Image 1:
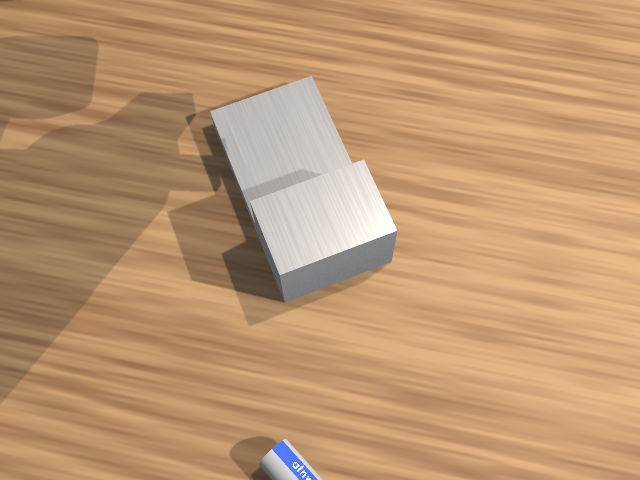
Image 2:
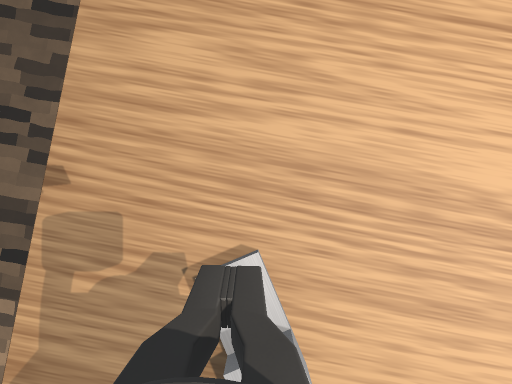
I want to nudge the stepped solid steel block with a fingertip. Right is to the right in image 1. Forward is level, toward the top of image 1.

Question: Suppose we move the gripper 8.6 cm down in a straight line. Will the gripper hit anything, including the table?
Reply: No
